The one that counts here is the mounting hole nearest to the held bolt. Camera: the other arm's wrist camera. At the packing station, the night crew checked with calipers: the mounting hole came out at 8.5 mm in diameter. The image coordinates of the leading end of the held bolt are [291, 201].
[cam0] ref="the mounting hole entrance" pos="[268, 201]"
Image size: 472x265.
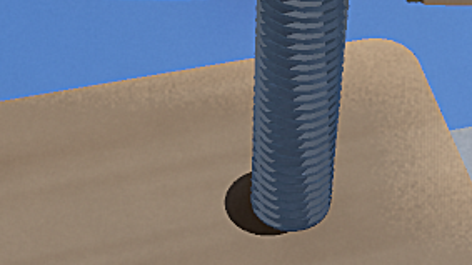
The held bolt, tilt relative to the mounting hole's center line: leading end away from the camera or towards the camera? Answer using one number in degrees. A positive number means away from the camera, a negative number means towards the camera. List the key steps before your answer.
Leading end at [291, 201]
20 mm back along its center line: [299, 59]
If it were straight, that would be at [295, 57]
The difference has a component of 1.3 px towards the camera
At about 8.0 px/mm, that's 1.3 / 8.0 = 0.2 mm
Its back end leans asin(0.2 / 20) = 1° that way, so its leading end points away from the camera
Answer: 1

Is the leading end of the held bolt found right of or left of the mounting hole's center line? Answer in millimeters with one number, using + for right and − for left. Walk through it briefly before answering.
Leading end at [291, 201], mounting hole at [268, 201]
Gap along the axis ≈ 0.2 mm
Pushed straight in, it lands at [291, 203]
Its miss has a component of 22.5 px right
Scale that way ≈ 10.34 px/mm
Offset = 22.5 / 10.34 = 2.2 mm
Answer: 2.2

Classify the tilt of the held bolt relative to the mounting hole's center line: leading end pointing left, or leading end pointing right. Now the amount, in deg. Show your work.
Leading end at [291, 201]
20 mm back along its center line: [299, 59]
If it were straight, that would be at [295, 57]
The difference has a component of 3.8 px right
At about 11.34 px/mm, that's 3.8 / 11.34 = 0.3 mm
Its back end leans asin(0.3 / 20) = 1° that way, so its leading end points left
Answer: Left, 1°
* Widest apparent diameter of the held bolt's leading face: 79 px
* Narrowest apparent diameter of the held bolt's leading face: 61 px
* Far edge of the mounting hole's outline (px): [269, 169]
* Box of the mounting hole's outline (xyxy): [224, 169, 311, 235]
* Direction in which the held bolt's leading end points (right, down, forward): [-0.13, 0.69, 0.71]
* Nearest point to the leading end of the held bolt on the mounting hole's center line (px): [268, 200]
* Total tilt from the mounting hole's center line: 1°
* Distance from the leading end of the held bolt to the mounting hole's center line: 2.2 mm
